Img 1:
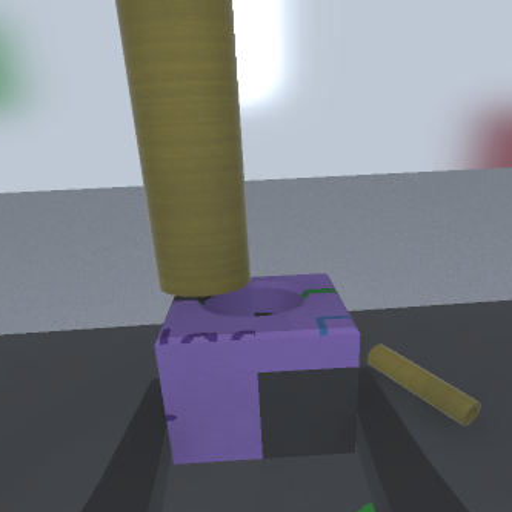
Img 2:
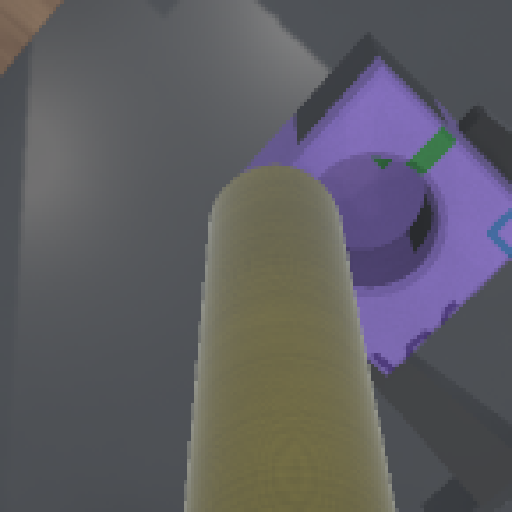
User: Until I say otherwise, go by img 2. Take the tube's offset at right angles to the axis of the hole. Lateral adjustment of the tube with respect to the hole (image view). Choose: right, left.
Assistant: Right
